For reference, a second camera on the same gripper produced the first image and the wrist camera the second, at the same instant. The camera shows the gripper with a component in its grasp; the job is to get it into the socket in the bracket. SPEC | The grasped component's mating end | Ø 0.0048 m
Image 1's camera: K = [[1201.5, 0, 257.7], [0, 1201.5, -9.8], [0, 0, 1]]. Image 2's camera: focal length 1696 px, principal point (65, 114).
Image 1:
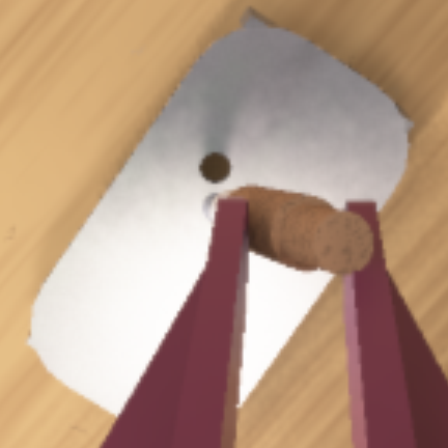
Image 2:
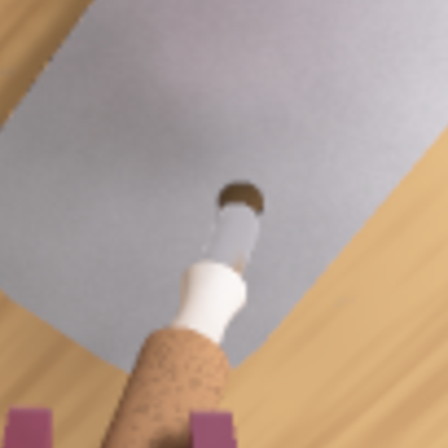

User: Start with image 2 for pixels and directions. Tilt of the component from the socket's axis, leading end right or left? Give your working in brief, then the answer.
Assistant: Leading end at (239, 219)
30 mm back along its center line: (166, 409)
If it were straight, that would be at (232, 350)
The difference has a component of 62.9 px left
At about 10.49 px/mm, that's 62.9 / 10.49 = 6.0 mm
Its tail end leans asin(6.0 / 30) = 12° that way, so its leading end points right
Answer: Right
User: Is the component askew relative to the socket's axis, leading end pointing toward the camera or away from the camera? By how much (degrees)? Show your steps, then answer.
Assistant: Leading end at (239, 219)
30 mm back along its center line: (166, 409)
If it were straight, that would be at (232, 350)
The difference has a component of 72.5 px away from the camera
At about 9.19 px/mm, that's 72.5 / 9.19 = 7.9 mm
Its tail end leans asin(7.9 / 30) = 15° that way, so its leading end points toward the camera
Answer: 15° toward
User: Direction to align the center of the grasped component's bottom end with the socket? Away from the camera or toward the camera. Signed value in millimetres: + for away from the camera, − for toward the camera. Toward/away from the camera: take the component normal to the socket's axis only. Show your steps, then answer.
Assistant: Image 2: leading end at (239, 219), socket at (240, 202)
Image 1: leading end at (216, 207), socket at (215, 168)
Let g be the gap along the axis, d the offset away from image 2's camera, and s the offset to the right in image 2
s ≈ 0.0 mm
In image 2 it looks 1.9 mm out along the axis: 0.4 g + 0.92 d = 1.9
In image 1 it looks 6.4 mm out along the axis: 0.3 g - 0.95 d - 0.05 s = 6.4
Solving: g = 11.7 mm, d = -3.0 mm
Answer: +3.0
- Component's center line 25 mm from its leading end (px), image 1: (254, 218)
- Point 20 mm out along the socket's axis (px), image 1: (217, 206)
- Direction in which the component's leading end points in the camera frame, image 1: [-0.25, 0.11, 0.96]
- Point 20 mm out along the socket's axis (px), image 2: (236, 278)
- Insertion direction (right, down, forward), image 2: [0.12, -0.35, 0.93]
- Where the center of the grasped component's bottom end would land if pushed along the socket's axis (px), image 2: (241, 178)
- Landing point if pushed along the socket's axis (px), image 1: (215, 185)
